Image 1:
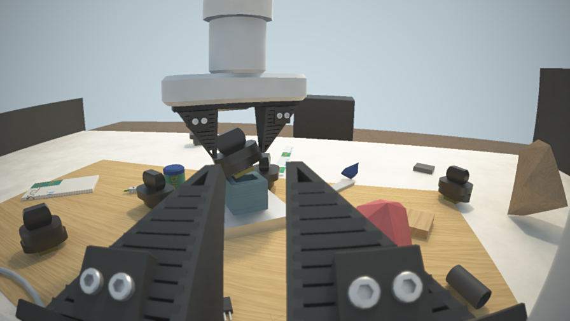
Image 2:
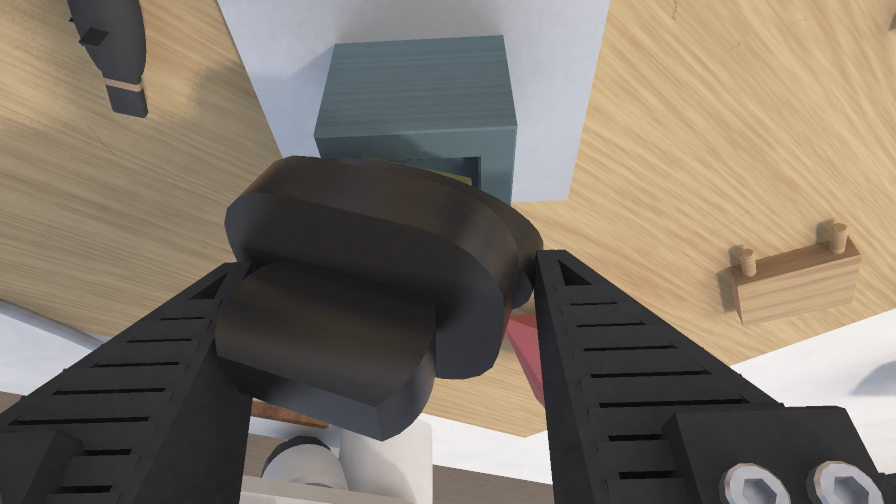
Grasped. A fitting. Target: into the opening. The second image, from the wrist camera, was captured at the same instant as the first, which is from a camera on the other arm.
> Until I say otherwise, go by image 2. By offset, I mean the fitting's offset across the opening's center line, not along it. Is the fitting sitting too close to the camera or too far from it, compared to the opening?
Too close

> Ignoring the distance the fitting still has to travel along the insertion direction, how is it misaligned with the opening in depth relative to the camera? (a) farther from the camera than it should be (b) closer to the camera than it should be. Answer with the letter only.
b

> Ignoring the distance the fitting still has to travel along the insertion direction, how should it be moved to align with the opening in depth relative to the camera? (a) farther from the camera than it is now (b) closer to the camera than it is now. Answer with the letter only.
a

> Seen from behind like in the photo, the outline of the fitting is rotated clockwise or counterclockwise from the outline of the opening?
clockwise

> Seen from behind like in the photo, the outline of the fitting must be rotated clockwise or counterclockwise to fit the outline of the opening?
counterclockwise

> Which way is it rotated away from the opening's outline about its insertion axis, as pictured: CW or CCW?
CW

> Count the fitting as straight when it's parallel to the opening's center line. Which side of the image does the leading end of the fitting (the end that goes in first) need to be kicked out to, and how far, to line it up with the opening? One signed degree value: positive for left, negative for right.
20°

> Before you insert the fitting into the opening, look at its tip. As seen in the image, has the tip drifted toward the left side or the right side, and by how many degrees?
The right side, 20 degrees

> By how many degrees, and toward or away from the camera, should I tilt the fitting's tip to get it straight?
6 degrees, toward the camera.

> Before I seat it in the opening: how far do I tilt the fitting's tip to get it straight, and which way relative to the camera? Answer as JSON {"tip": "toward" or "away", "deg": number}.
{"tip": "toward", "deg": 6}

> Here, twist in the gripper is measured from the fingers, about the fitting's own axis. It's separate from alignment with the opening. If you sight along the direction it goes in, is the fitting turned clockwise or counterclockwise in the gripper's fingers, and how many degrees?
Clockwise, 4 degrees
